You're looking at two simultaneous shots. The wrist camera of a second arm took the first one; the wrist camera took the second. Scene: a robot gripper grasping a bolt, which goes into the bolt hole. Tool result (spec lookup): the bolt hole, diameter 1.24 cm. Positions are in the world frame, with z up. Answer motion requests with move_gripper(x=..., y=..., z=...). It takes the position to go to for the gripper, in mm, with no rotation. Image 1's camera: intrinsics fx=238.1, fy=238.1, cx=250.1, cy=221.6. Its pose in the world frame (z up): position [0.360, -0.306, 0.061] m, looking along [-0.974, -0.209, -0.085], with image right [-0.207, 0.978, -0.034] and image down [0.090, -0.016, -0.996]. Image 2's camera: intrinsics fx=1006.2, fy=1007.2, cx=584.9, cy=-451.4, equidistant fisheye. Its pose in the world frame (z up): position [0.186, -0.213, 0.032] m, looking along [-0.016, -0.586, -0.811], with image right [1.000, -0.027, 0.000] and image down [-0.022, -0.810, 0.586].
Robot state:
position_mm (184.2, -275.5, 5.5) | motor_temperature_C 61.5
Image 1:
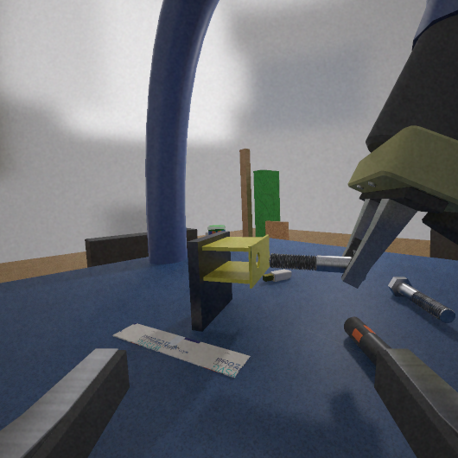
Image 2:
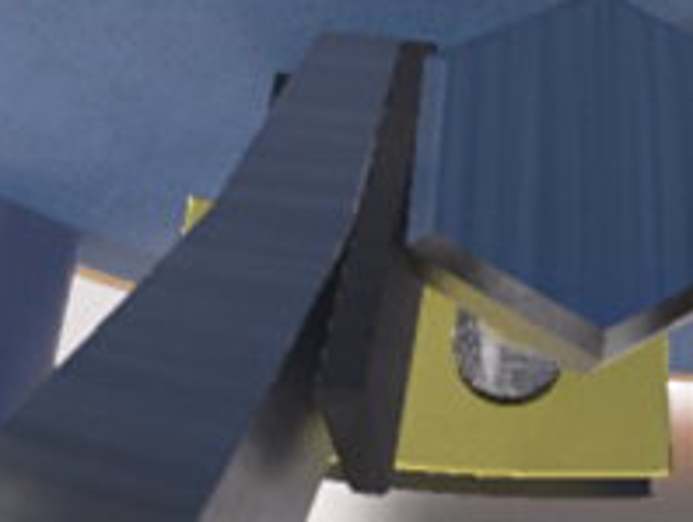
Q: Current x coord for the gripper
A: 184.2
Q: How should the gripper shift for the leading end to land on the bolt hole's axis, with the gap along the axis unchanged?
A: move_gripper(x=184.3, y=-275.5, z=5.5)
